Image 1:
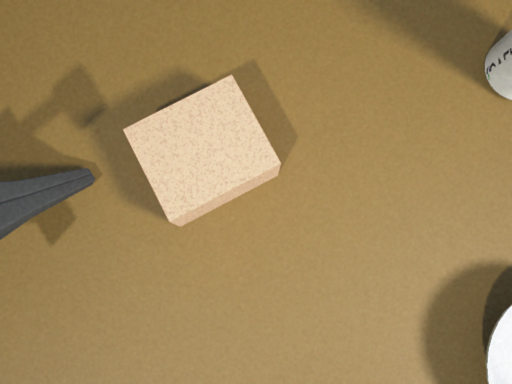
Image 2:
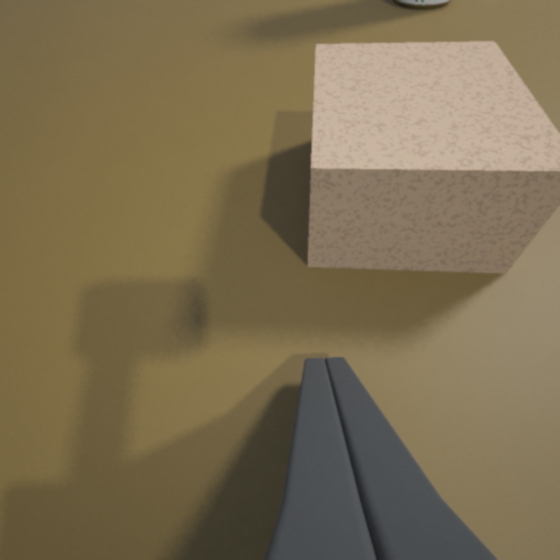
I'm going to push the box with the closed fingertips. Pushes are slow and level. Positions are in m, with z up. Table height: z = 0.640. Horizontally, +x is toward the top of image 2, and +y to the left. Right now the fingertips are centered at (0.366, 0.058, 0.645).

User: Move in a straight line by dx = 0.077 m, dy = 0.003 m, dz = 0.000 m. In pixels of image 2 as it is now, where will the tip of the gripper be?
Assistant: (302, 195)

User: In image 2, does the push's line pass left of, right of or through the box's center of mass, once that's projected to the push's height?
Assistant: Left of it

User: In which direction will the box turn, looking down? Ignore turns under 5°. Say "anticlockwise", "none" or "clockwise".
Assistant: clockwise
